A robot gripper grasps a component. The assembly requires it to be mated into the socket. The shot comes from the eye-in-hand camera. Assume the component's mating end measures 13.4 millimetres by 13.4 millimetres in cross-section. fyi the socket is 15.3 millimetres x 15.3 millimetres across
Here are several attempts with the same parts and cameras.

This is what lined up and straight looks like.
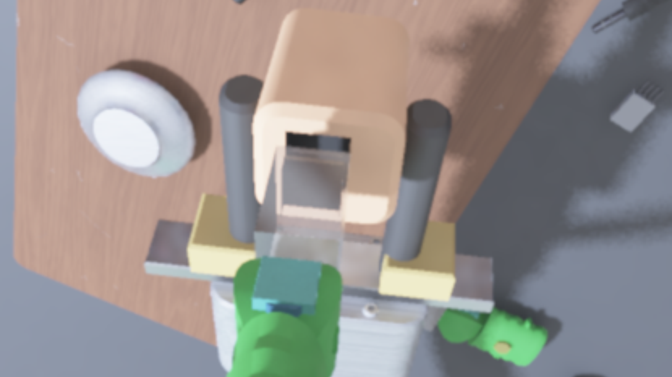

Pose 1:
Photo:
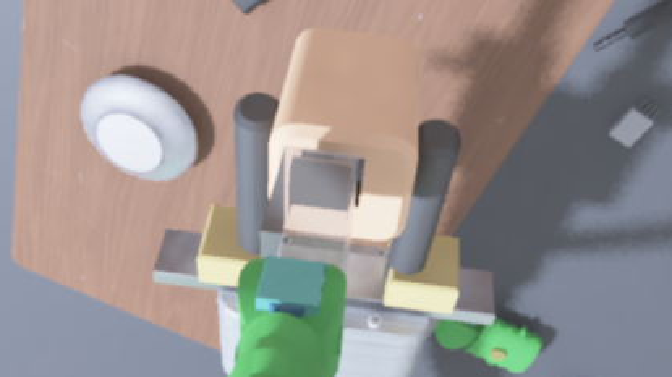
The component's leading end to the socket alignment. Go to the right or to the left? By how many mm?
1.9 mm right
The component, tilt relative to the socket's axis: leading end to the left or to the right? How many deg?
2 degrees right
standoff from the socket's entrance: 3.0 mm

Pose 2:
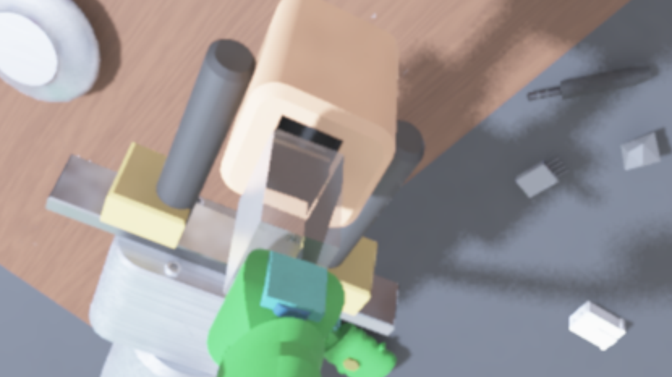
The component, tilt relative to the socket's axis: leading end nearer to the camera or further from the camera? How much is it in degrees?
4 degrees nearer
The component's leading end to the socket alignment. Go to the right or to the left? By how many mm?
1.7 mm right
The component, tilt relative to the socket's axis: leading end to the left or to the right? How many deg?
4 degrees left
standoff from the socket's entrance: 0.7 mm

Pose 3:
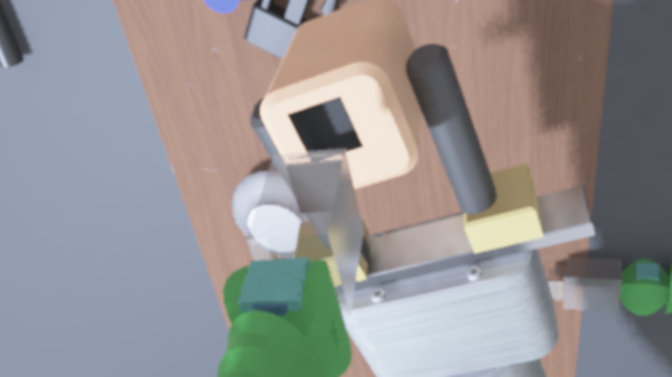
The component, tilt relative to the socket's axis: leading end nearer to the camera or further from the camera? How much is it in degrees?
5 degrees nearer
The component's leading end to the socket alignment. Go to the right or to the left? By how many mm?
2.7 mm left
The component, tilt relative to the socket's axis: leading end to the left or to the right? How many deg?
2 degrees left
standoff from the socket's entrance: 21.6 mm

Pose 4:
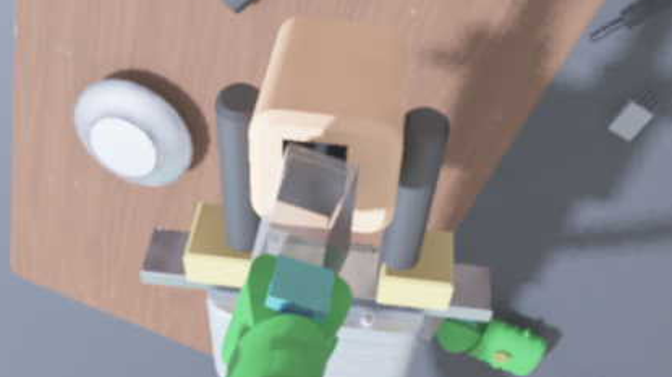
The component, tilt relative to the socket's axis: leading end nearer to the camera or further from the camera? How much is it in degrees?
0 degrees
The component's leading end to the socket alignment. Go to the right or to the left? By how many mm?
0.1 mm right
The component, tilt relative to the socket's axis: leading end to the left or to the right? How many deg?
0 degrees
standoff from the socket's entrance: 0.2 mm
